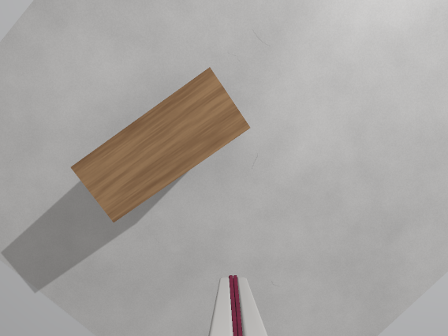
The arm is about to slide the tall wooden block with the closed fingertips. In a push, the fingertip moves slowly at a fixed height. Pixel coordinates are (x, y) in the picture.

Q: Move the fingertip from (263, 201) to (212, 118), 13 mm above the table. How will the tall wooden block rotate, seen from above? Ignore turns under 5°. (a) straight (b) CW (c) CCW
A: c
